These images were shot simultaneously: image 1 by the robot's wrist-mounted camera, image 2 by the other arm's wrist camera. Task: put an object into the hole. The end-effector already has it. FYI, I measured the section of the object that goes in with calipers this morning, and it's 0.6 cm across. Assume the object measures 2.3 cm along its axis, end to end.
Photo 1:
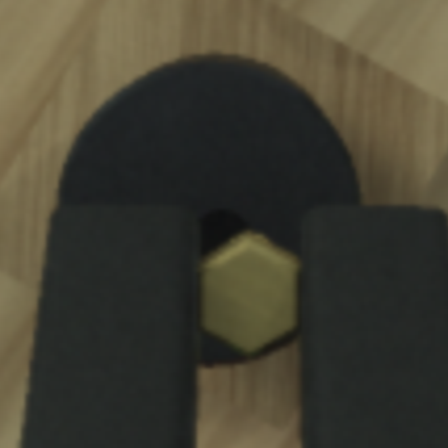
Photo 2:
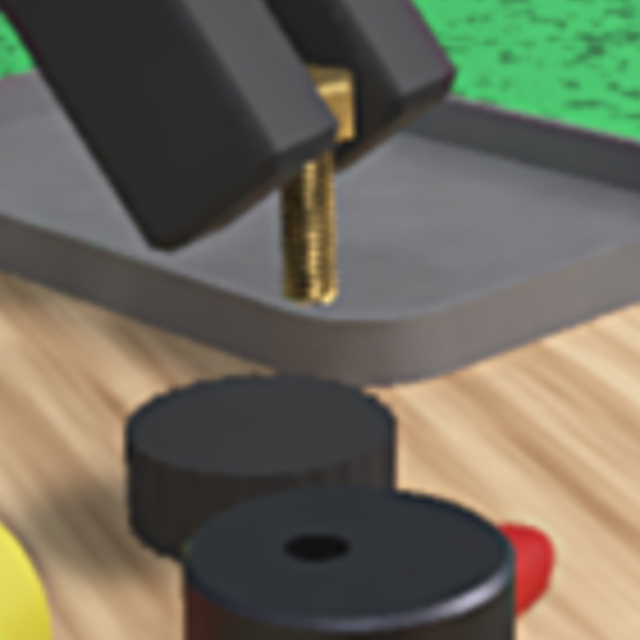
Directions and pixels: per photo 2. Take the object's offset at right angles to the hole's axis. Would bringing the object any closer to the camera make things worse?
Yes

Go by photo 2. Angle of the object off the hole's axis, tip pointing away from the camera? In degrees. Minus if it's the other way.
0
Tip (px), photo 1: (249, 261)
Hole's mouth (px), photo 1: (221, 240)
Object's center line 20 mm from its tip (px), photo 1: (249, 293)
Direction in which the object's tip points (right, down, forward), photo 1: [-0.01, -0.03, 1.00]
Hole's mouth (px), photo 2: (316, 547)
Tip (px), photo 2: (309, 295)
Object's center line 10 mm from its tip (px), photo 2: (307, 204)
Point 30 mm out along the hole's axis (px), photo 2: (310, 291)
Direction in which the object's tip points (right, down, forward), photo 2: [0.06, 0.92, 0.38]
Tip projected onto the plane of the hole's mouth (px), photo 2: (315, 562)
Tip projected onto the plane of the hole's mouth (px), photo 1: (249, 224)
